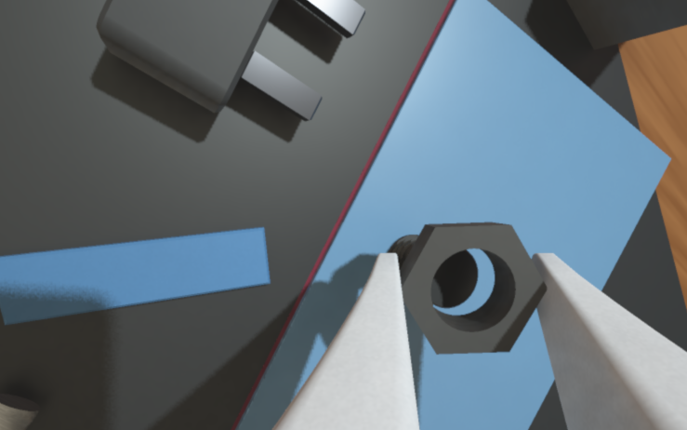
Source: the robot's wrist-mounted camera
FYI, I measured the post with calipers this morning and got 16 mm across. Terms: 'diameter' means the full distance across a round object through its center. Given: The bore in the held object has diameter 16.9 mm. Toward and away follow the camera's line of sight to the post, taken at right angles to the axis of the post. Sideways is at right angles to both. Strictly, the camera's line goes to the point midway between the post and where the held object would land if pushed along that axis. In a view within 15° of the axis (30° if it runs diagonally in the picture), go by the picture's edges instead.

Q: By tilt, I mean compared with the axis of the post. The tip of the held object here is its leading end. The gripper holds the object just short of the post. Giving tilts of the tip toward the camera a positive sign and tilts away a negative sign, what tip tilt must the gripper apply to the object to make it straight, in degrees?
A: +17°

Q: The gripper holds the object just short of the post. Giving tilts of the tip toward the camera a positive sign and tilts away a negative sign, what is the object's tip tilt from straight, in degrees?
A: -17°

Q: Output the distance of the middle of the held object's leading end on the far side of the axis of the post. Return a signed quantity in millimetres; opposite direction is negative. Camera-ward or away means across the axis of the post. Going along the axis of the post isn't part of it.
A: -1

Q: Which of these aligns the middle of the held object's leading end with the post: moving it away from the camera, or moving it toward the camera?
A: away

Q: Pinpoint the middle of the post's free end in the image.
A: (451,278)

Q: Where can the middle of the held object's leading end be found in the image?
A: (457,279)

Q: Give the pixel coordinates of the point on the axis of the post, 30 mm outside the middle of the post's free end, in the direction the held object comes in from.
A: (536,314)

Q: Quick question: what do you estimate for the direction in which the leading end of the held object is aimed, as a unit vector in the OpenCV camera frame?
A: [0.00, -0.14, 0.99]

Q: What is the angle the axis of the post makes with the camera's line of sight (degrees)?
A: 32 deg

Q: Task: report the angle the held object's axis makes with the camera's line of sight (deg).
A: 16 deg

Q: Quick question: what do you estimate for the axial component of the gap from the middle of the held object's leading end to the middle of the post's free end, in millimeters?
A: 4 mm

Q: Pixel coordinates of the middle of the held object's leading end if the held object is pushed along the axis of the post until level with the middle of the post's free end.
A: (448,275)

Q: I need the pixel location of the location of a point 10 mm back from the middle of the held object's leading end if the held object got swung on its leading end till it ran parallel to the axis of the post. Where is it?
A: (482,289)
